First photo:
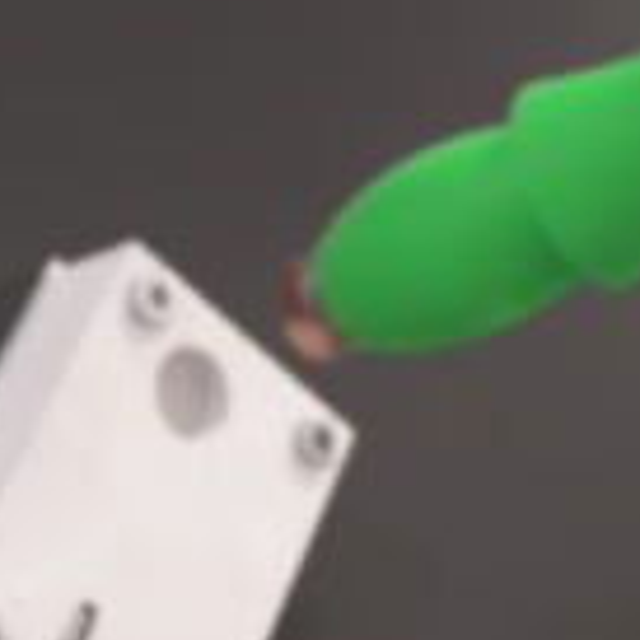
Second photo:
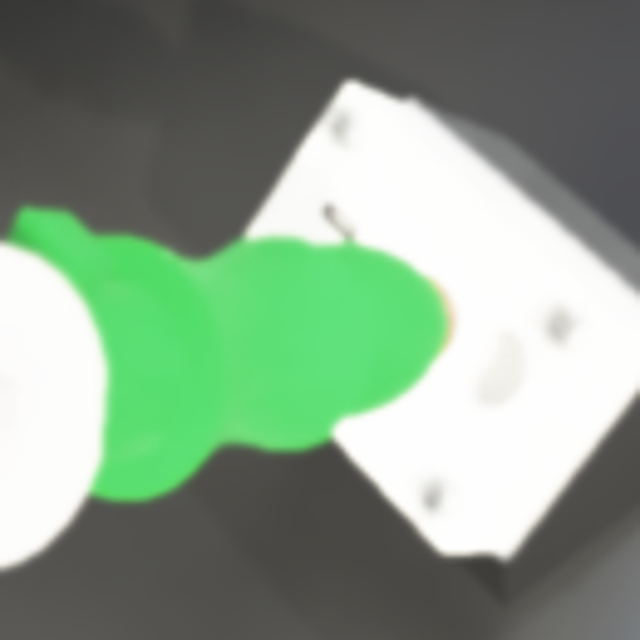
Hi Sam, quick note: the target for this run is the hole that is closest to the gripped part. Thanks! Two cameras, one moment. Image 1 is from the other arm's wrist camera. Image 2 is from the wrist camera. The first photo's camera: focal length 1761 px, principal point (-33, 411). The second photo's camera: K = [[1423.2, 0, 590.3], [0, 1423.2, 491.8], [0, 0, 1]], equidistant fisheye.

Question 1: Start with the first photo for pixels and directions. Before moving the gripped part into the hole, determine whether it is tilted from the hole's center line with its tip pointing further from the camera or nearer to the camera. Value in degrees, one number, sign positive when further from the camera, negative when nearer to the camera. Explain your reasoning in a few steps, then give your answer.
If it were straight, the gripped part would be seen about 44° from end-on
It's seen about 56° from end-on
Its tail end leans 56 - 44 = 12° further from the camera, so its tip points nearer to the camera
So: -12
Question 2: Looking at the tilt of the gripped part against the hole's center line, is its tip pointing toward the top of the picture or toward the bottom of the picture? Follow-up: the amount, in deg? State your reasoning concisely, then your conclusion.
Tip at (309, 311)
30 mm back along its center line: (535, 205)
If it were straight, that would be at (515, 250)
The difference has a component of 39.7 px toward the top of the picture
At about 9.93 px/mm, that's 39.7 / 9.93 = 4.0 mm
Its tail end leans asin(4.0 / 30) = 8° that way, so its tip points toward the bottom of the picture
So: Down, 8°
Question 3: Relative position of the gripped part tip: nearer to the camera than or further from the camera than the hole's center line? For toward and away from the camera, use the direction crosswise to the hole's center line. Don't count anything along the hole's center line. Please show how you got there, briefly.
The first photo: tip at (309, 311), hole at (193, 393)
The second photo: tip at (417, 318), hole at (490, 366)
Let g be the gap along the axis, d the offset away from the first photo's camera, and s the offset downward in the first photo
s ≈ -5.7 mm
In the first photo it looks 15.1 mm out along the axis: 0.64 g + 0.77 d + 0.02 s = 15.1
In the second photo it looks -4.4 mm across the axis (down is positive): 0.95 d + 0.31 s = -4.4
Solving: g = 27.1 mm, d = -2.8 mm
So: Nearer
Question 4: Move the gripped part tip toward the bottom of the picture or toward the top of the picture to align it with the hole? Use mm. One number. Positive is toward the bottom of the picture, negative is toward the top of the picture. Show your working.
Tip at (309, 311), hole at (193, 393)
Gap along the axis ≈ 26.8 mm
Pushed straight in, it lands at (164, 354)
Its miss has a component of 45.2 px toward the top of the picture
Scale that way ≈ 7.87 px/mm
Offset = 45.2 / 7.87 = 5.7 mm
So: 5.7
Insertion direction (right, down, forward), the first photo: [-0.52, 0.16, 0.84]
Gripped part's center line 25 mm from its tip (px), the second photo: (323, 333)
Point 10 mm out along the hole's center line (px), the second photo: (452, 360)
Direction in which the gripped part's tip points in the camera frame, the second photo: [0.29, -0.18, 0.94]
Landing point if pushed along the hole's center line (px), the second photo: (523, 339)
